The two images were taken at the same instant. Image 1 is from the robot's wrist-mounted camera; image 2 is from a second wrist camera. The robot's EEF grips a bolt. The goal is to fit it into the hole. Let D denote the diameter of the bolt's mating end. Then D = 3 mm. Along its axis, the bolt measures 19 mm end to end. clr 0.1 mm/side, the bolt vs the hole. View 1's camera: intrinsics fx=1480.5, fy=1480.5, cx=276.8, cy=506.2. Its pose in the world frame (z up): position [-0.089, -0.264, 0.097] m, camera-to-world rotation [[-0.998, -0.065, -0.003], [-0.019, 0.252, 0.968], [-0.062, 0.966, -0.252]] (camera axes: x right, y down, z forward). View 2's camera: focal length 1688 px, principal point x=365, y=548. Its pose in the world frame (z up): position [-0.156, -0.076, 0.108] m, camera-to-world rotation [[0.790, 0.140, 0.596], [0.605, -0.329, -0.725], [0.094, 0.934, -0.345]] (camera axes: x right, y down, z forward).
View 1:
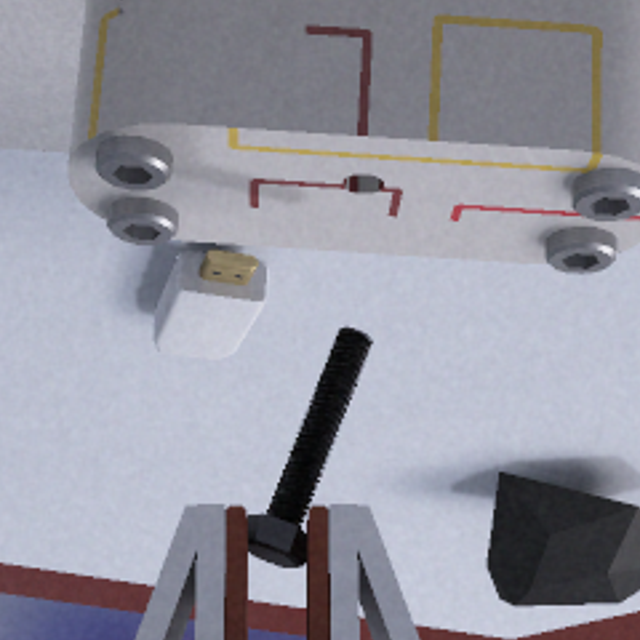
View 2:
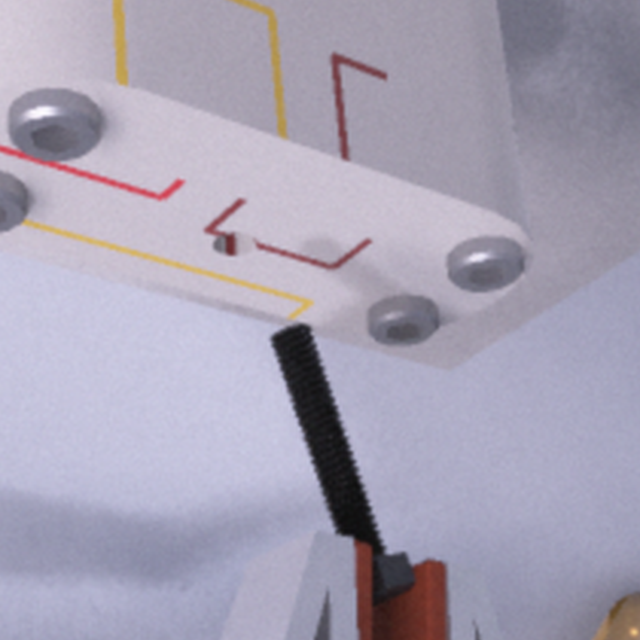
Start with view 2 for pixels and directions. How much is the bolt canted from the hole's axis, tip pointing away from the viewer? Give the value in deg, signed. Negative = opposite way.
-10.9
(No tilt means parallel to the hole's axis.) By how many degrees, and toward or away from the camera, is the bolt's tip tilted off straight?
10.9 degrees, toward the camera.
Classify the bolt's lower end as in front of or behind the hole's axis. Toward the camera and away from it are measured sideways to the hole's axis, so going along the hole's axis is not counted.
in front
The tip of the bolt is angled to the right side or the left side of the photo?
It is angled to the left side.
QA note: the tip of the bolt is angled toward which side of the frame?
Left
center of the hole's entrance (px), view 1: x=363, y=184
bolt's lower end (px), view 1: x=356, y=335
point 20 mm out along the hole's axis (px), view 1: x=350, y=434
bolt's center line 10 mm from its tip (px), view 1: x=311, y=449
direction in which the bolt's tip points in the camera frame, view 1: [0.36, -0.90, 0.25]
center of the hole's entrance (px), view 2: x=235, y=244
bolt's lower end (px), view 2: x=289, y=331
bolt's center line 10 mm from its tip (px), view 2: x=337, y=471
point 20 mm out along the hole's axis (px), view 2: x=255, y=502
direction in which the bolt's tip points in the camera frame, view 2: [-0.32, -0.94, 0.14]
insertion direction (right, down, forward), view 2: [-0.09, -0.93, 0.34]
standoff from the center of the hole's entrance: 10.0 mm
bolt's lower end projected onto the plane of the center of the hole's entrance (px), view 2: x=278, y=202
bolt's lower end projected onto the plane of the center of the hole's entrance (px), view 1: x=362, y=219
